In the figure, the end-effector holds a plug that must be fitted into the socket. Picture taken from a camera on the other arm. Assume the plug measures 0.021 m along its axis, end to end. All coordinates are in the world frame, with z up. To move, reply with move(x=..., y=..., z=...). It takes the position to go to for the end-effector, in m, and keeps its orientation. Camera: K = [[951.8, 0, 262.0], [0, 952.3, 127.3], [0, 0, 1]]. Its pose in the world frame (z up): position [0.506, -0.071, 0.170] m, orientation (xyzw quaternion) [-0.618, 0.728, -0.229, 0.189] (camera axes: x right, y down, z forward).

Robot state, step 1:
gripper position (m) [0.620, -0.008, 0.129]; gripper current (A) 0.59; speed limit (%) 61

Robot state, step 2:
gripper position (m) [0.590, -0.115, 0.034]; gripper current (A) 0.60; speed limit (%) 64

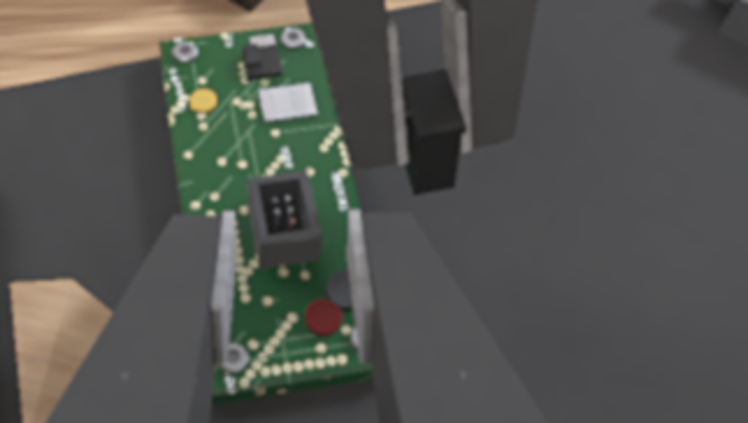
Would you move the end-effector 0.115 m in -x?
move(x=0.475, y=-0.115, z=0.034)
